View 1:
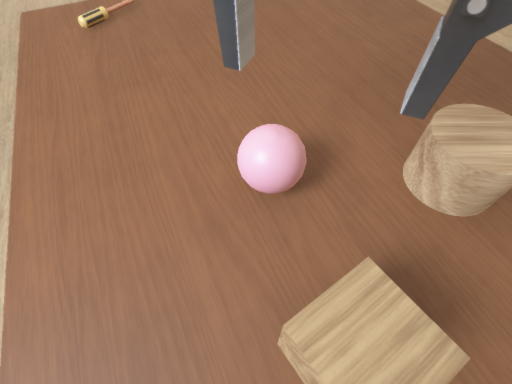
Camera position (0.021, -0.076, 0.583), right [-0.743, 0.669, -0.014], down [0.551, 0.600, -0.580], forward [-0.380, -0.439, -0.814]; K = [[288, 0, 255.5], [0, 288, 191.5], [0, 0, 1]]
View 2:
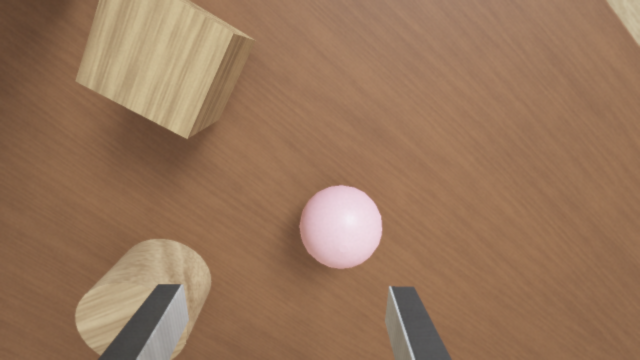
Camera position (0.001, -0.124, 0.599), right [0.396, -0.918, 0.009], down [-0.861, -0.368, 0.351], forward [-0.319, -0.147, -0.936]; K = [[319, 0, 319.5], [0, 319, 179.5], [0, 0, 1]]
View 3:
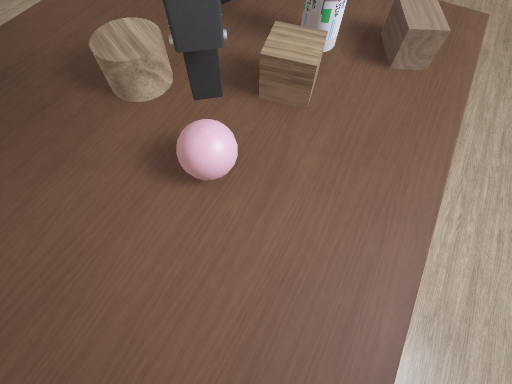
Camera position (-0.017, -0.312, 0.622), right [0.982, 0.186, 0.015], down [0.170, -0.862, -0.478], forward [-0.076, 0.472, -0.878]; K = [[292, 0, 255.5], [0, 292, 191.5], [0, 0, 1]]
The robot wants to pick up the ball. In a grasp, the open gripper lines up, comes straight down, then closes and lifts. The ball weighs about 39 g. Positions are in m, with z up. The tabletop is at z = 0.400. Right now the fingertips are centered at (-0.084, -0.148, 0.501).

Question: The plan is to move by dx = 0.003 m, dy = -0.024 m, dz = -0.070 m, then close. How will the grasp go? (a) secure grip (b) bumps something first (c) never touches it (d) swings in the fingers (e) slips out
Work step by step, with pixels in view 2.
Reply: Open fingertips: (271, 228) and (400, 229)
Their height above the table: 0.031 m
Way in: clear.
The fingers overlap it by 0.019 m from their tips.
Width at the pads: 0.047 m
Once gripped, the pads press on it about 10° from head-on.
Weight: about 39 g
Center of mass: (340, 226), 0.001 m horizontally from the middle of where it's gripped
The pads can hold that.
Answer: a

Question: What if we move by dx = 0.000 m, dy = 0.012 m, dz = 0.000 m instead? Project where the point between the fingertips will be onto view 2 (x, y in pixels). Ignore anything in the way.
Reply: (256, 293)

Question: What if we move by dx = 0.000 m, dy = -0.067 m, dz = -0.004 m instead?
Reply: (434, 345)
